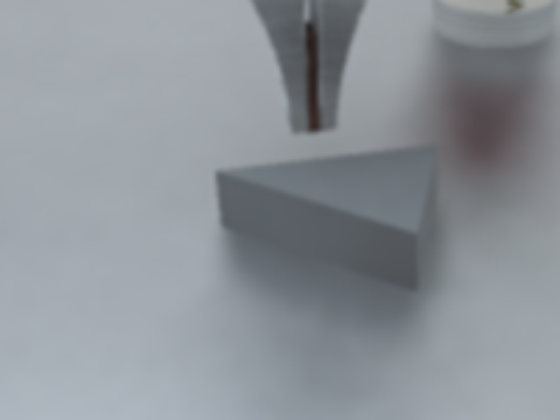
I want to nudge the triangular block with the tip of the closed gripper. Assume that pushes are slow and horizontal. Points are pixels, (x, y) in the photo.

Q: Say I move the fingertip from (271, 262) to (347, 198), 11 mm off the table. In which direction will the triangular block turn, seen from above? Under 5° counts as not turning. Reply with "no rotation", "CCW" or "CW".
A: CW
